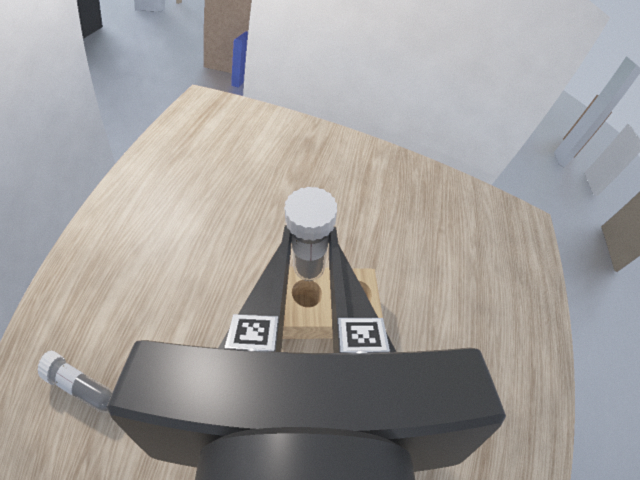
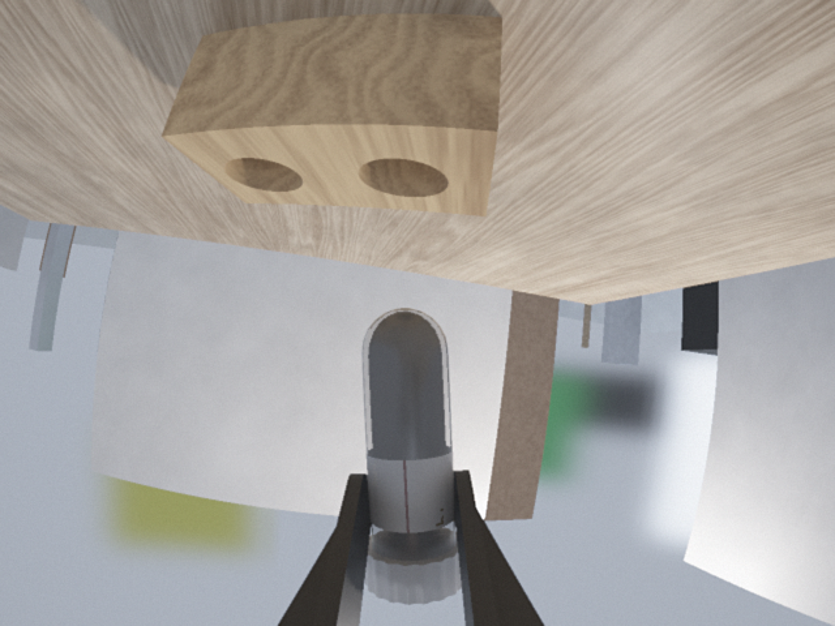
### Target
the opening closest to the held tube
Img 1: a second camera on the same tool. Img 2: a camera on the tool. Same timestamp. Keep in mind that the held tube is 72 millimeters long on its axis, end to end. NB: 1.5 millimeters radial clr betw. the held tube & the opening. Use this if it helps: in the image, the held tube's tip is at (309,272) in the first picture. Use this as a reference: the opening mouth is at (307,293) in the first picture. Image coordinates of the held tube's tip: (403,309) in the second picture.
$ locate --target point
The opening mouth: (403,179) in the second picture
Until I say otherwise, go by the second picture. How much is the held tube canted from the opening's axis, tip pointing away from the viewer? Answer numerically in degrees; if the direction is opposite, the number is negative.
1
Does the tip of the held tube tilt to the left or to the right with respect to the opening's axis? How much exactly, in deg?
Left, 9 deg
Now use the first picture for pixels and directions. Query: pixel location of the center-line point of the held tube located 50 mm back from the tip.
(310,231)
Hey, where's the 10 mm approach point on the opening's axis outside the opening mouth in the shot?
(309,287)
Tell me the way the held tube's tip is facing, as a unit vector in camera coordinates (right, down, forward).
[-0.04, 0.55, 0.83]
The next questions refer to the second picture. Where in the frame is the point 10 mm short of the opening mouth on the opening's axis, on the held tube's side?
(398,213)
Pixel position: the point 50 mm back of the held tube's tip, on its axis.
(412,505)
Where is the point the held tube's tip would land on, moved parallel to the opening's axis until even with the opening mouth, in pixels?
(419,181)
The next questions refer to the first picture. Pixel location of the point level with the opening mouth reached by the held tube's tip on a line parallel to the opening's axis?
(301,292)
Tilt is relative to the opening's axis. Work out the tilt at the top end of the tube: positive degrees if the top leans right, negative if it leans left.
-9°
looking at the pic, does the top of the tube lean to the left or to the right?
left
